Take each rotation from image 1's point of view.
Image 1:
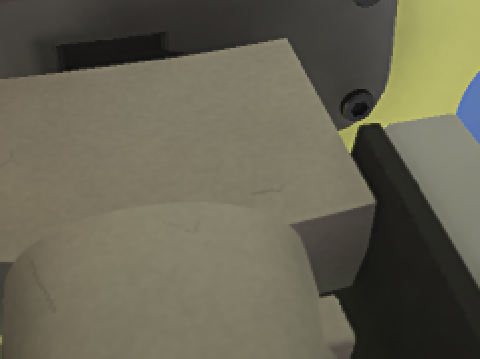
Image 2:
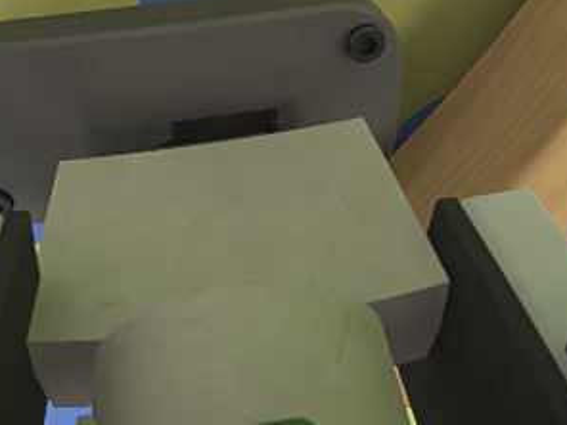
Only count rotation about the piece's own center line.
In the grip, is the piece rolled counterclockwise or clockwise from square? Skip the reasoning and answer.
Counterclockwise
